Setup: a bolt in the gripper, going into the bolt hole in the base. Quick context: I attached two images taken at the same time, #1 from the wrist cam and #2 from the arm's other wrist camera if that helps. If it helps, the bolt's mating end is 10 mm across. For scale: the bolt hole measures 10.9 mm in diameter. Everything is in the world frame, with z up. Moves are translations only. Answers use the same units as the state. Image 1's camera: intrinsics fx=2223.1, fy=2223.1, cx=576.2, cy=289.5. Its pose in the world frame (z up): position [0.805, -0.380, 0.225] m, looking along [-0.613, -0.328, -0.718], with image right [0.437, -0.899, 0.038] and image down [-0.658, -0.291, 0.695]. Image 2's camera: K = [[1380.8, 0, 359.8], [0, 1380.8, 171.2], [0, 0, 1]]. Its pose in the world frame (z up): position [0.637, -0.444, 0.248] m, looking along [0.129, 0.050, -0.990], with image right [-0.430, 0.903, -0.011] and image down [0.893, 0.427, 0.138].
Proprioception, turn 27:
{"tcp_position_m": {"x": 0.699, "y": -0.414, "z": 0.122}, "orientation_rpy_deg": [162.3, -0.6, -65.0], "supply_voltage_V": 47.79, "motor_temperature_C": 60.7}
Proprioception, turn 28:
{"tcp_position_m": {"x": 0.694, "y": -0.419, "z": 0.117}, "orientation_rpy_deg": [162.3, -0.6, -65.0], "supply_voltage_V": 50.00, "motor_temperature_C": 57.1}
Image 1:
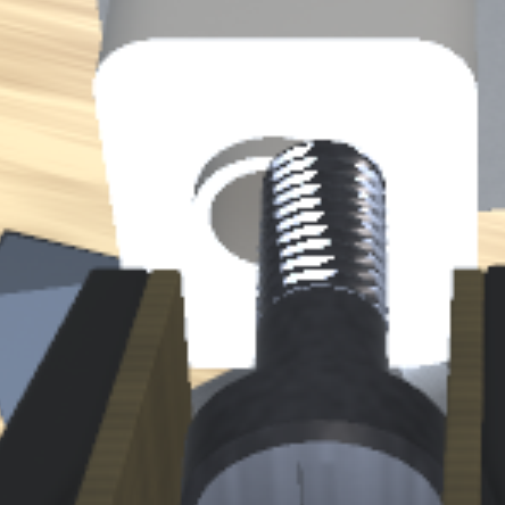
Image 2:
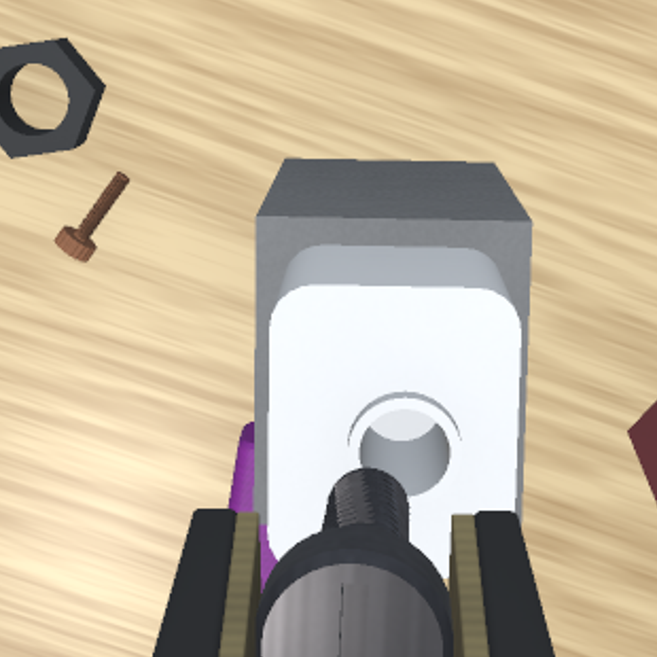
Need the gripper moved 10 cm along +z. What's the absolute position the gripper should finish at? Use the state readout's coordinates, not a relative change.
{"x": 0.694, "y": -0.419, "z": 0.217}
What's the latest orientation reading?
[162.3, -0.6, -65.0]
